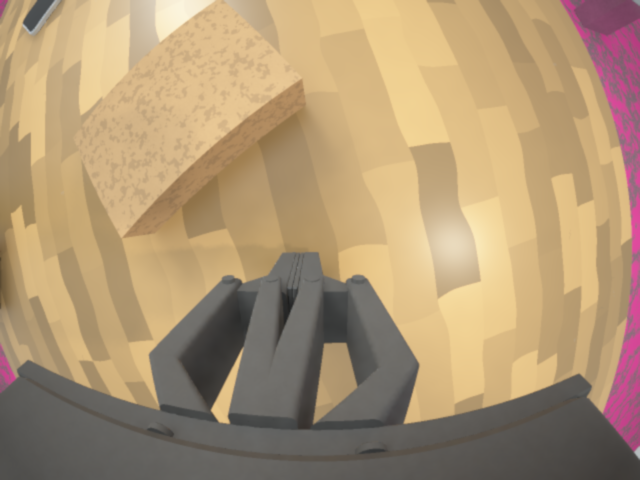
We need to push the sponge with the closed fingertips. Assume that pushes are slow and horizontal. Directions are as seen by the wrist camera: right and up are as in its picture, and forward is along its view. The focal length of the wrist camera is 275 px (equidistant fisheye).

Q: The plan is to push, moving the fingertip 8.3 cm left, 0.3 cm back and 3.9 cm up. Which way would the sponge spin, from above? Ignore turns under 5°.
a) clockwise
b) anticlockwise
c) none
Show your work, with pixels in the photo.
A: The push goes from (301, 273) to (147, 196).
In the photo, it goes mostly left.
The center of mass is at (176, 114). Projected to the push's height, it's at (184, 119).
The push's line passes below the center of mass.
Pushing left, below the center of mass, turns it clockwise.
Answer: a

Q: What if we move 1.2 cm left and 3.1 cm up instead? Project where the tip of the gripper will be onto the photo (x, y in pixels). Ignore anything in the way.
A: (275, 208)

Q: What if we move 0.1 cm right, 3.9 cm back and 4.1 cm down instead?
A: (297, 393)
